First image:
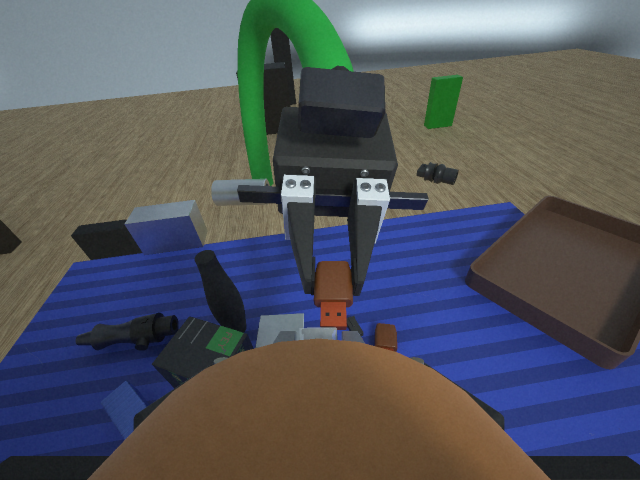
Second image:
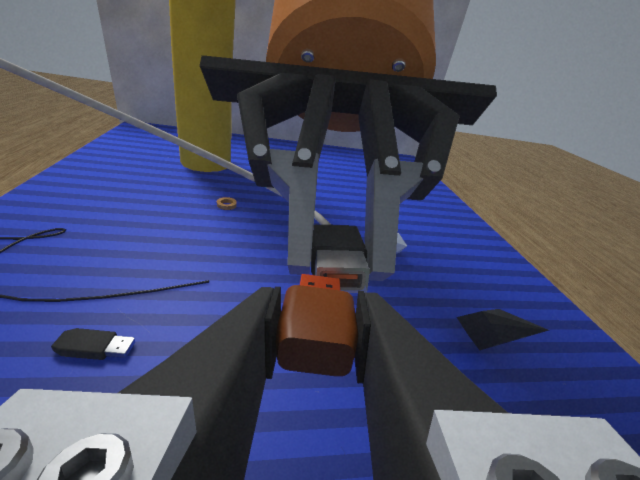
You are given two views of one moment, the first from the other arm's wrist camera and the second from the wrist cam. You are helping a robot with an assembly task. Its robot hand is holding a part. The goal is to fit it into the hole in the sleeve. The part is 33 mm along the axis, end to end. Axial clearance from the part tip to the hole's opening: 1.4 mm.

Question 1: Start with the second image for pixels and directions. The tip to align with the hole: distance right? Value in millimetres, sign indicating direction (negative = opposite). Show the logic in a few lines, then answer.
Tip at (319, 282), hole at (342, 280)
Gap along the axis ≈ 1.4 mm
Pushed straight in, it lands at (319, 280)
Its miss has a component of 22.7 px left
Scale that way ≈ 3.15 px/mm
Offset = 22.7 / 3.15 = 7.2 mm
Final answer: 7.2

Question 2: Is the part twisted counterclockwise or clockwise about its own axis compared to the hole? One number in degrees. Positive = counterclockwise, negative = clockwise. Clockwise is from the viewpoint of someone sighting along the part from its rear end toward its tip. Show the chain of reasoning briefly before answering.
Across its tip, its midline runs from (300, 279) to (338, 284)
Matched to the hole, that would run from (300, 281) to (338, 283)
So it's rolled about 5° clockwise
Final answer: -5

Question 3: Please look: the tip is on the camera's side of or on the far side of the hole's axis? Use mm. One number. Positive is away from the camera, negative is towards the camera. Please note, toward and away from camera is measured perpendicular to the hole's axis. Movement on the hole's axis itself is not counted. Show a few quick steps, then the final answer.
The second image: tip at (319, 282), hole at (342, 280)
The first image: tip at (333, 328), hole at (317, 331)
Let g be the gap along the axis, d the offset away from the second image's camera, and s the offset to the right in the second image
s ≈ -7.2 mm
In the second image it looks -0.8 mm out along the axis: 0.51 g + 0.86 d + 0.06 s = -0.8
In the first image it looks 1.1 mm out along the axis: 0.94 g - 0.35 d + 0.08 s = 1.1
Solving: g = 1.3 mm, d = -1.2 mm
Final answer: -1.2
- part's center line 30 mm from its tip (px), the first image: (333, 271)
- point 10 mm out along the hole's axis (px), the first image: (316, 310)
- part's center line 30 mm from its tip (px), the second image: (316, 346)
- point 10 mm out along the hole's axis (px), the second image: (345, 297)
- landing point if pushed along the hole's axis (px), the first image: (333, 331)

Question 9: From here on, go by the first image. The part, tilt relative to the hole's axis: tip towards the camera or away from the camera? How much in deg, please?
away, 1 degree
